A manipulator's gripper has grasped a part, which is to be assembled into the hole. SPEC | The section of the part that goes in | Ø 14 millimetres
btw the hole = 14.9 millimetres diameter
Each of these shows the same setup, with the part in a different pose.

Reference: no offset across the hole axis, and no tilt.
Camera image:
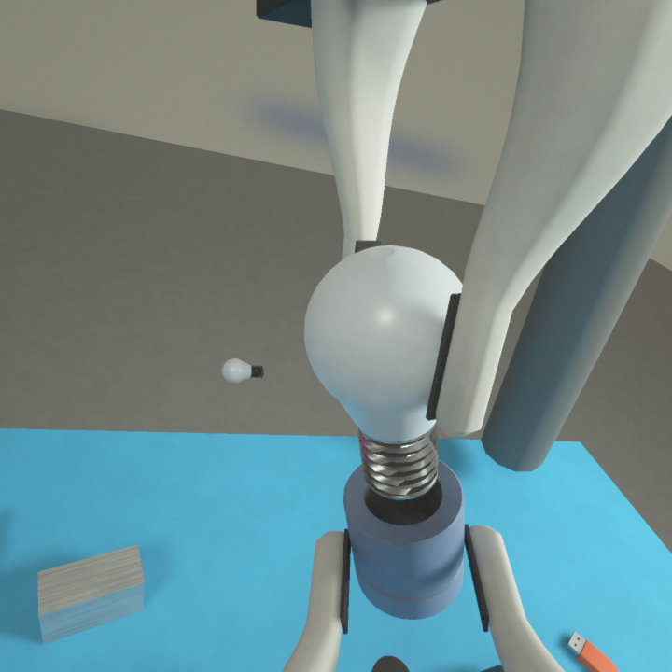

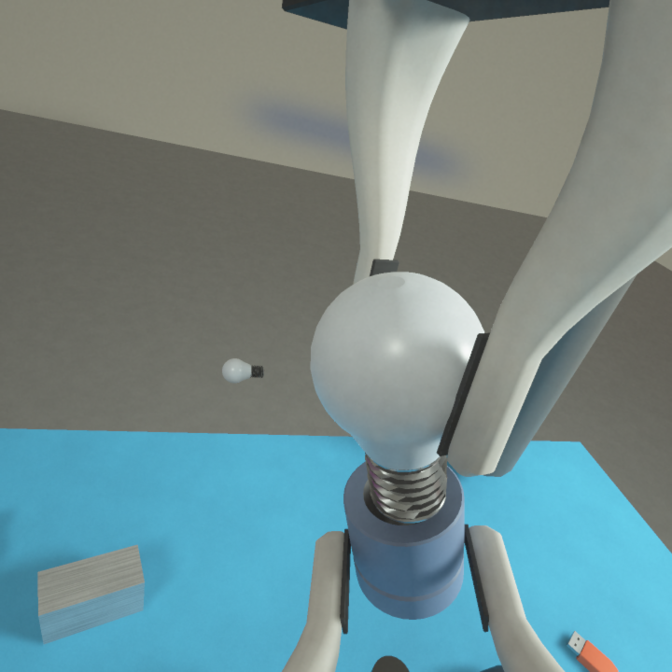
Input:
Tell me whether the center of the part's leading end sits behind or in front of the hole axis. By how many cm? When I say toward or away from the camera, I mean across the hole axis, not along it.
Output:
in front, 0.25 cm
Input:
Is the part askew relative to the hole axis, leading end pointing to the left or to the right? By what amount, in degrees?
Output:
0 deg
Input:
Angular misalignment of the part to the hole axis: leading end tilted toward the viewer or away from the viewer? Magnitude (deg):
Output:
away, 3 deg
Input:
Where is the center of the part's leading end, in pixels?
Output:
(408, 492)

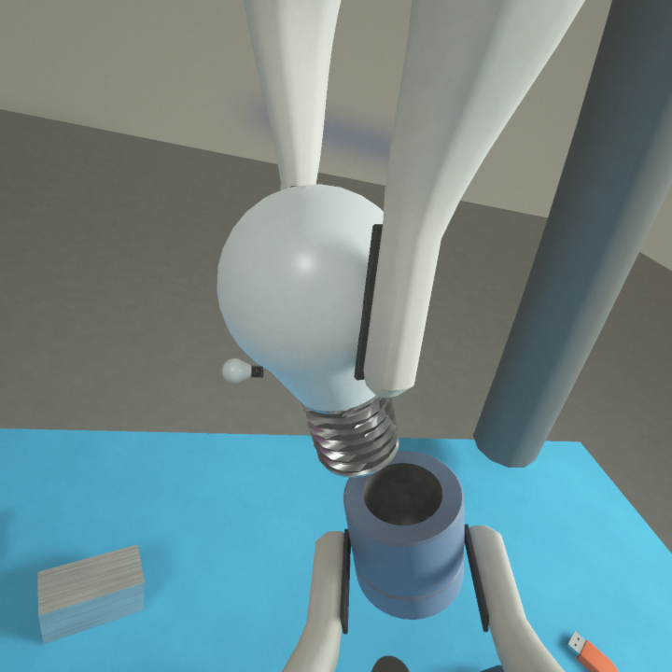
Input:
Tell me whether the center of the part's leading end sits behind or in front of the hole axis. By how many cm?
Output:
in front, 0.44 cm
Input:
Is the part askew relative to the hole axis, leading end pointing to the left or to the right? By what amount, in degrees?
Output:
right, 5 deg
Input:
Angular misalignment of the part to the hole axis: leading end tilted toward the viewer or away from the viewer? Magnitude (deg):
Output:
away, 1 deg
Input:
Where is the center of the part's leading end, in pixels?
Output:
(358, 447)
